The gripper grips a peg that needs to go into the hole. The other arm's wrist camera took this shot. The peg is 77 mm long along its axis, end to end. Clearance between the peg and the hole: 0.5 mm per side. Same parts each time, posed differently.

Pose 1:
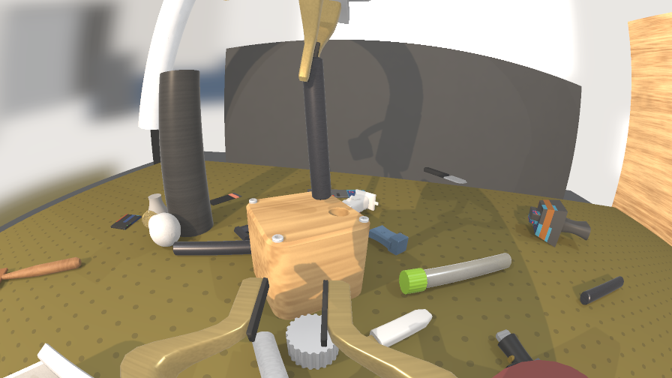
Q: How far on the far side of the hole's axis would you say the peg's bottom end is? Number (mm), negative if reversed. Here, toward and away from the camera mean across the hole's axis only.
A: -2

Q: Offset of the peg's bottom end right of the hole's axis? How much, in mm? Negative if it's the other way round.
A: -10
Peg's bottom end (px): (321, 196)

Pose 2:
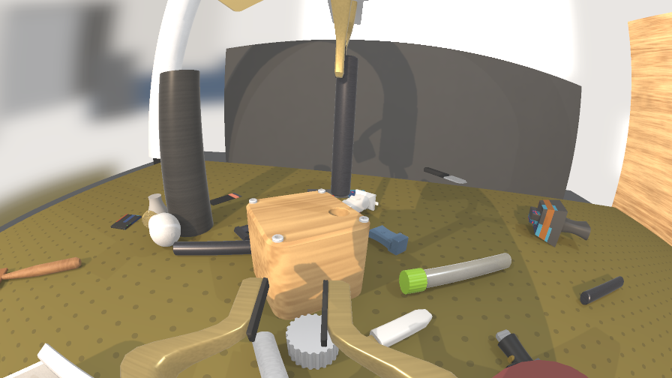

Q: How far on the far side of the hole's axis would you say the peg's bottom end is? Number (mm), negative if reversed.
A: 0

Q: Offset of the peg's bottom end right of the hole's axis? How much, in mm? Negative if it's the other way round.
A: 0
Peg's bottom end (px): (340, 193)

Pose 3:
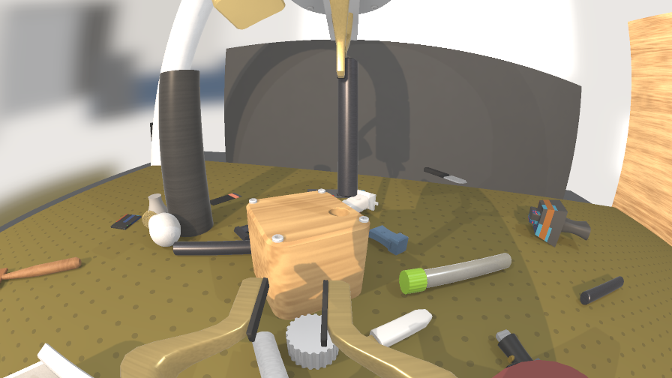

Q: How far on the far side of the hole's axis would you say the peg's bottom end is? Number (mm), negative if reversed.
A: -3

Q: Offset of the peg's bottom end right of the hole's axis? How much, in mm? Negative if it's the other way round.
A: 4
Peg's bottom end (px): (347, 195)

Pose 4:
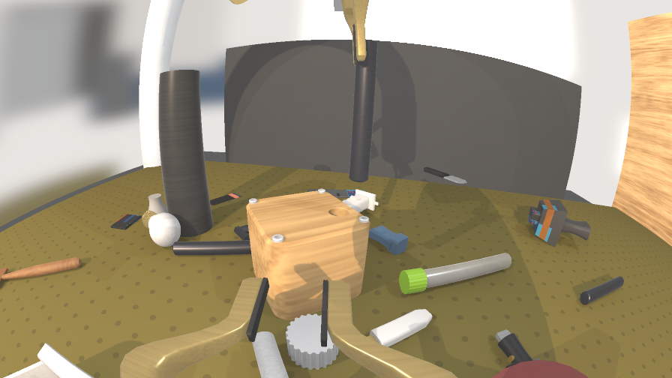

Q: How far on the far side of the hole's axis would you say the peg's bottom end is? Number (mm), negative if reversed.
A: 0

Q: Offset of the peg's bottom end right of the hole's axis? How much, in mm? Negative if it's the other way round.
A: 10
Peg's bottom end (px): (358, 179)

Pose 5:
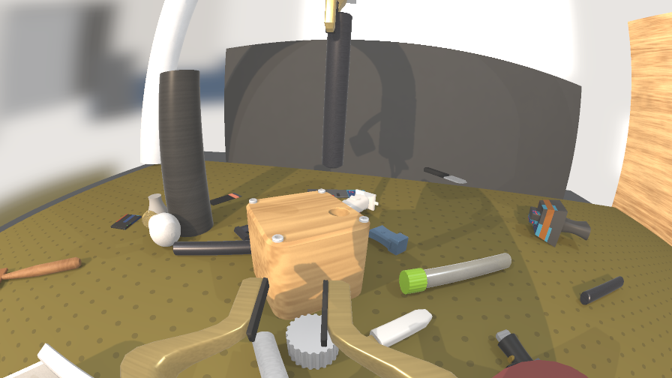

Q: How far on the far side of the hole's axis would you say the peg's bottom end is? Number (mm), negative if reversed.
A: -8

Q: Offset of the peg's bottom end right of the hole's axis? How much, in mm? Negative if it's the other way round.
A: -5
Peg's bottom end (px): (332, 165)

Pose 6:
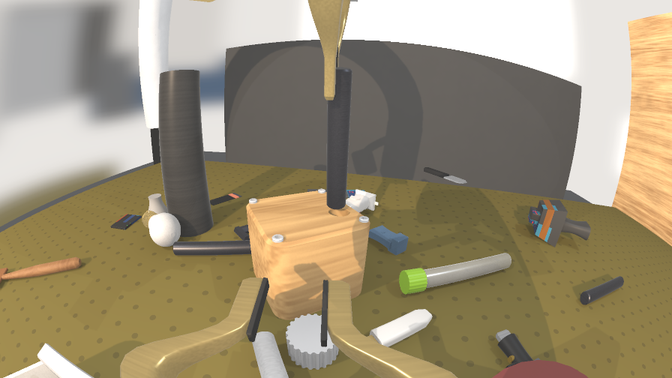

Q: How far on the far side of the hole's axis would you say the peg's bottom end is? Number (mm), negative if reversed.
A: 0

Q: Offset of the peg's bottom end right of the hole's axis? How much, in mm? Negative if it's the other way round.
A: -2
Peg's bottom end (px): (336, 204)
